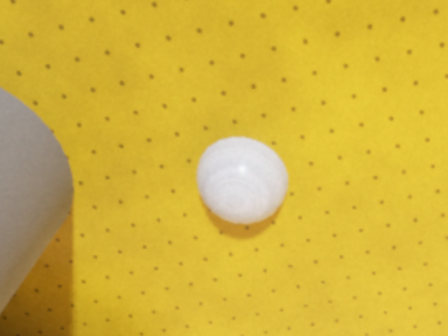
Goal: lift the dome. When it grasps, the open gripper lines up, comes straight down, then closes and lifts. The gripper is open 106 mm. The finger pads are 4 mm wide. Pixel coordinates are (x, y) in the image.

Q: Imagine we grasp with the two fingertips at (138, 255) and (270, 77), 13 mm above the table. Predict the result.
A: The fingers miss it, and close on air.
